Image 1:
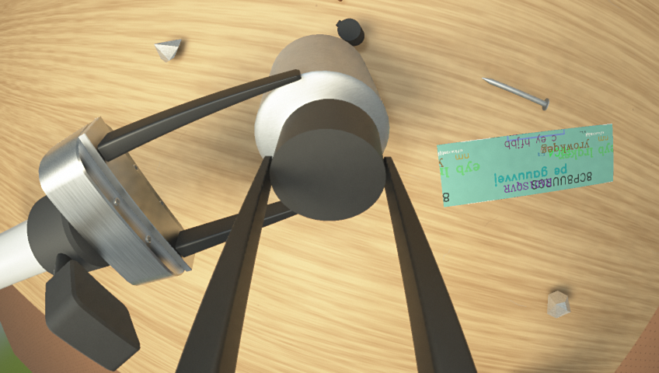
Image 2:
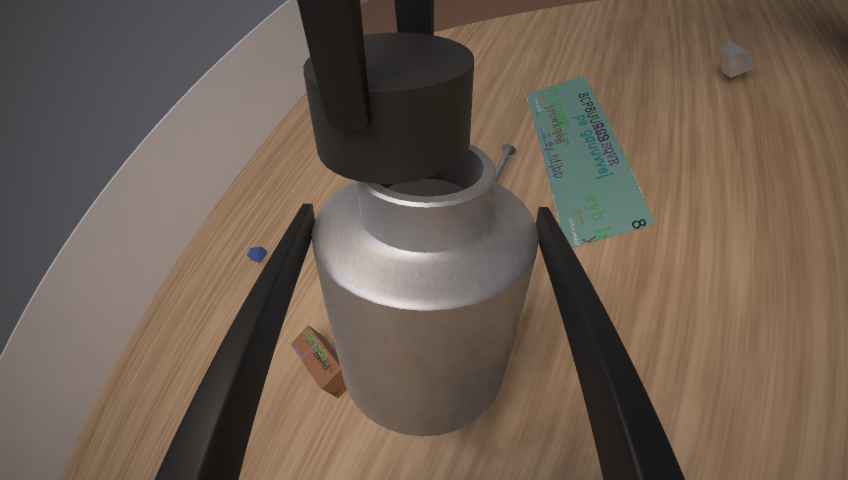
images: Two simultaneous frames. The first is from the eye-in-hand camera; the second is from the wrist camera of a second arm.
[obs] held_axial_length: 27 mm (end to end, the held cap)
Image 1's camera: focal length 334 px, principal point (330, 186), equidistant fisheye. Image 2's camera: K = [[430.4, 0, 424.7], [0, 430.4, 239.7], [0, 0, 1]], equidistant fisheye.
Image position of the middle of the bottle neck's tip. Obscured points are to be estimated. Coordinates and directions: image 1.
(323, 158)

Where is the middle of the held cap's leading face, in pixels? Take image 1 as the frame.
(329, 144)

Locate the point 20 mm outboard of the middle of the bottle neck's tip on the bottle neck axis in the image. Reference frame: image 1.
(325, 182)

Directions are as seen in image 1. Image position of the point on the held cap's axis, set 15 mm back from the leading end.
(328, 162)

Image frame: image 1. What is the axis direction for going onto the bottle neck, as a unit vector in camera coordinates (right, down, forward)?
[-0.05, -0.63, 0.77]

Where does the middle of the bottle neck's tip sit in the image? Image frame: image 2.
(426, 164)

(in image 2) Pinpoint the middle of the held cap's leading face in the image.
(393, 138)

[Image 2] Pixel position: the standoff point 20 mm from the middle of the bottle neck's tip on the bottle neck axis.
(427, 103)

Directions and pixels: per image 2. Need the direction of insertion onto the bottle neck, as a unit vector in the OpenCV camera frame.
[-0.01, 0.76, 0.64]

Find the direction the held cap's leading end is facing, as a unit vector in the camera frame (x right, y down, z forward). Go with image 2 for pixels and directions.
[0.01, 0.71, 0.70]

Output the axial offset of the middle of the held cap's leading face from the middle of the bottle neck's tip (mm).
5.7

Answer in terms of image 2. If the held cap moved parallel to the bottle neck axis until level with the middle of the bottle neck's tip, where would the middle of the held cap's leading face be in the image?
(393, 154)

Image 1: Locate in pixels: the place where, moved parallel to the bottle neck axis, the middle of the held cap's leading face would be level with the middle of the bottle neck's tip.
(329, 138)

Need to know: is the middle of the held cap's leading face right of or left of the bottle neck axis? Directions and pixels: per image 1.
Right

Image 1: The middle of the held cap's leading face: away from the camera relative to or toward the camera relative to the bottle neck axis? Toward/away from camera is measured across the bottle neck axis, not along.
Toward

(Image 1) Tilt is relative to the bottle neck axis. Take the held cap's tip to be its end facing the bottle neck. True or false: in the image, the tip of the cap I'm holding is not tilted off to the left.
True

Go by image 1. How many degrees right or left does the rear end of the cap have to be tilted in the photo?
5° right.
